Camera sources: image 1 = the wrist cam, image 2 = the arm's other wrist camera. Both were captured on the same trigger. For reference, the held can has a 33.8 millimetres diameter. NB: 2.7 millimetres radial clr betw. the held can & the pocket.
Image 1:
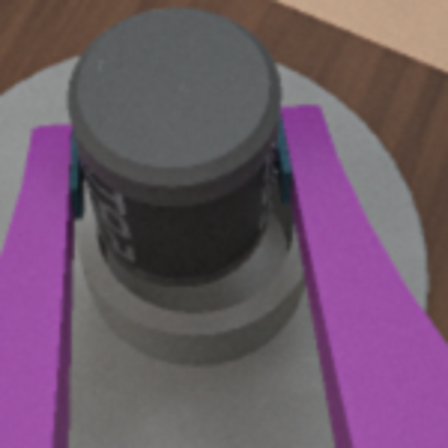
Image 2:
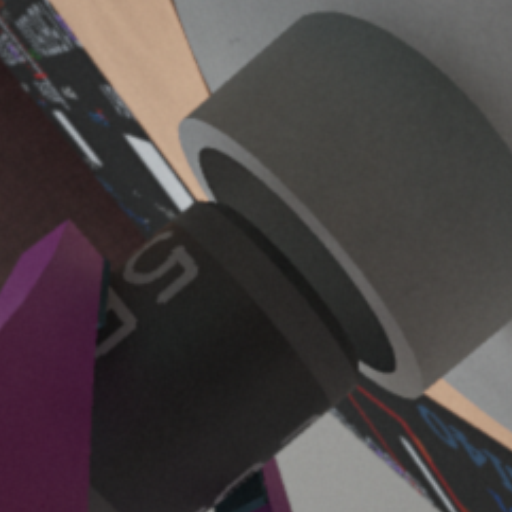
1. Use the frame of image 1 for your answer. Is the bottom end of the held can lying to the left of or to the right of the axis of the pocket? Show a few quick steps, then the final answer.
Leading end at [182, 211], pocket at [194, 220]
Gap along the axis ≈ 2.5 mm
Pushed straight in, it lands at [182, 217]
Its miss has a component of 11.4 px to the left
Scale that way ≈ 5.04 px/mm
Offset = 11.4 / 5.04 = 2.3 mm
Answer: Left
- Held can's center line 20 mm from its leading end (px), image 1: [178, 160]
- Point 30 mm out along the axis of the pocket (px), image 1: [190, 141]
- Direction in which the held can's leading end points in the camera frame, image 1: [0.07, 0.46, 0.88]
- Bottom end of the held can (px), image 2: [283, 286]
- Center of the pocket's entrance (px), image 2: [292, 264]
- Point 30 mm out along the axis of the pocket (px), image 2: [124, 406]
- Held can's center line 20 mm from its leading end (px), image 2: [173, 379]
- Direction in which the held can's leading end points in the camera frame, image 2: [0.76, -0.65, -0.04]
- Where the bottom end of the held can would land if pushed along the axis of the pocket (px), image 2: [297, 274]
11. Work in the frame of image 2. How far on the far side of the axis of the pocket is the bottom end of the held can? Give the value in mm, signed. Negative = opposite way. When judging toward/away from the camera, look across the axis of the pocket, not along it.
1.9
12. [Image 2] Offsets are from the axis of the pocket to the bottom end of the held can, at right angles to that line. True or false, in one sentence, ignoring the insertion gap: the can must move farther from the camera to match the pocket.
False, it must not move farther from the camera.
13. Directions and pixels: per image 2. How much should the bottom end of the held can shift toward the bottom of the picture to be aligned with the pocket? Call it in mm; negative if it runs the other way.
-1.6
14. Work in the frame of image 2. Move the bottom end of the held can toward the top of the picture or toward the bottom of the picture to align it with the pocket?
Up
